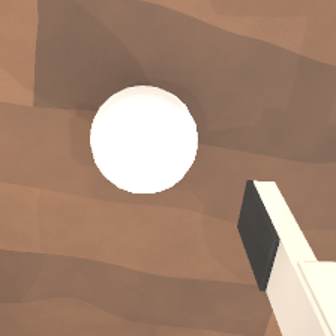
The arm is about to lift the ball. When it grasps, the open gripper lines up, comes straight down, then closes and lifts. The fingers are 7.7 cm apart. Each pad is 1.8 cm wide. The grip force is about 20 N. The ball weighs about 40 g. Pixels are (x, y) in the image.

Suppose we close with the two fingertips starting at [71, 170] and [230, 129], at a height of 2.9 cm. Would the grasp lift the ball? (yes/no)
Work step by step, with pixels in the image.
Way in: clear.
The fingers overlap it by 2.1 cm from their tips.
Width at the pads: 4.8 cm
Once gripped, the pads press on it about 10° from head-on.
Weight: about 40 g
Center of mass: [143, 138], 0.5 cm horizontally from the middle of where it's gripped
The pads can hold that.
Answer: yes
